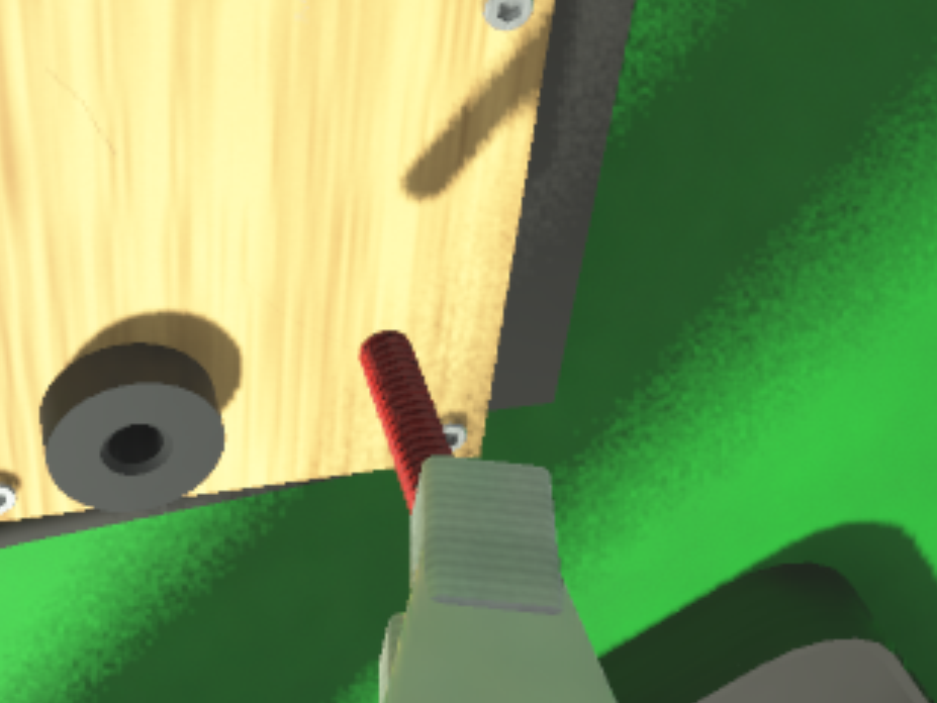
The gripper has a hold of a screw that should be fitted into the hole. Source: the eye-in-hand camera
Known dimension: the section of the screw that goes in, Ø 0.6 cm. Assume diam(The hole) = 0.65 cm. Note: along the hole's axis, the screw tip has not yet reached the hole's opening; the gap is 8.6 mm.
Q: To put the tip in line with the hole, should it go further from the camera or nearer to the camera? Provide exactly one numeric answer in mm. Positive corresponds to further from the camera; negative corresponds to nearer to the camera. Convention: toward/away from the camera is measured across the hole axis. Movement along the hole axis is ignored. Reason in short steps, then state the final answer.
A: Tip at x=384, y=349, hole at x=136, y=449
Gap along the axis ≈ 8.6 mm
Pushed straight in, it lands at x=364, y=298
Its miss has a component of 82.0 px nearer to the camera
Scale that way ≈ 6.34 px/mm
Offset = 82.0 / 6.34 = 12.9 mm
=> +12.9

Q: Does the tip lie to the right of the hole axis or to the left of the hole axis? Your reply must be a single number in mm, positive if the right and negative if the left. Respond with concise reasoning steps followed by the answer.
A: Tip at x=384, y=349, hole at x=136, y=449
Gap along the axis ≈ 8.6 mm
Pushed straight in, it lands at x=364, y=298
Its miss has a component of 260.8 px to the right
Scale that way ≈ 8.83 px/mm
Offset = 260.8 / 8.83 = 29.5 mm
=> +29.5

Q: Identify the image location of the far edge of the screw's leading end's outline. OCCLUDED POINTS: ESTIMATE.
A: x=388, y=368

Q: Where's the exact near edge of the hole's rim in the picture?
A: x=129, y=431

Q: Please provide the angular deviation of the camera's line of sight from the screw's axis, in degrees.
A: 43 degrees

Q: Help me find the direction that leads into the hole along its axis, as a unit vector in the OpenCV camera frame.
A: [-0.27, -0.65, 0.71]

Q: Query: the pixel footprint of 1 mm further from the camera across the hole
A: 6.1

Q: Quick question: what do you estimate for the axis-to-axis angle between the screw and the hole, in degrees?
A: 2 degrees
